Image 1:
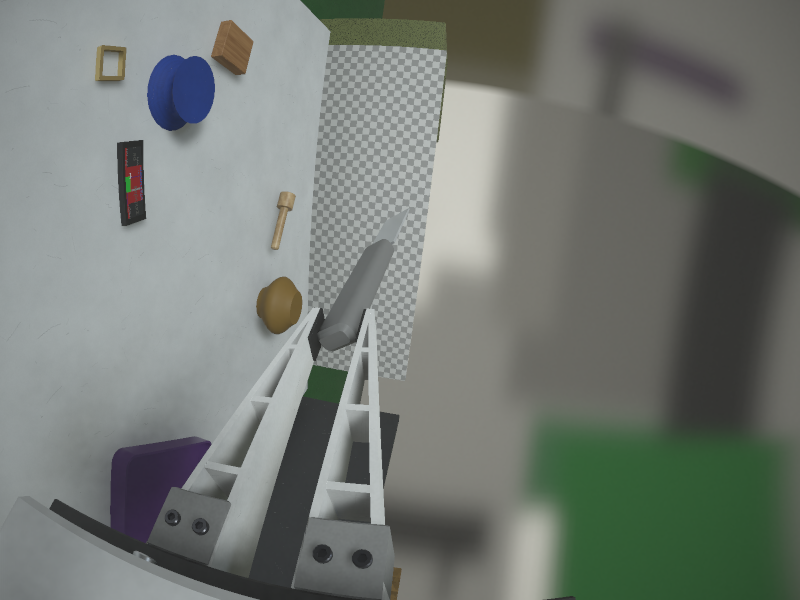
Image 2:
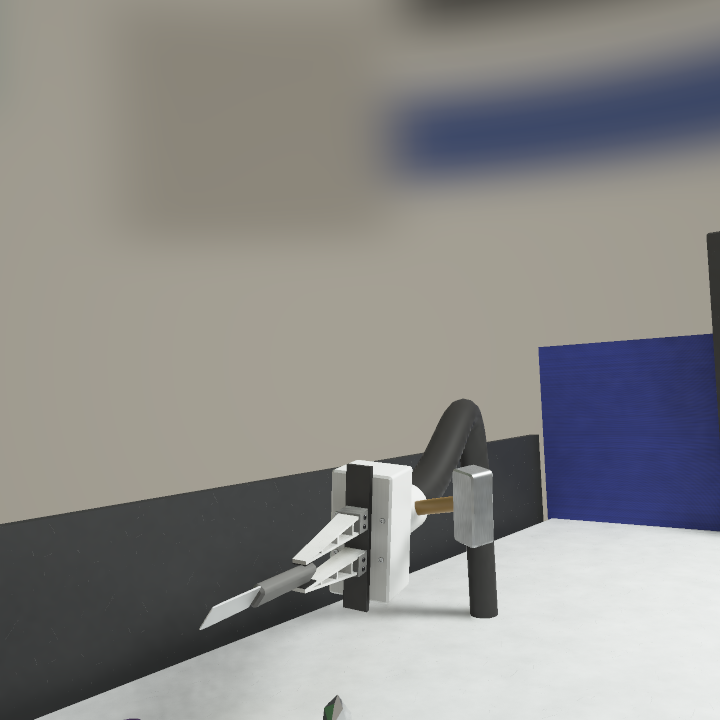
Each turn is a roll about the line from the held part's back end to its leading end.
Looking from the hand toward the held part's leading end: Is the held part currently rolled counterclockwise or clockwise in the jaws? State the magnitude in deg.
31° counterclockwise

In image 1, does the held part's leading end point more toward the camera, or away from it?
Away
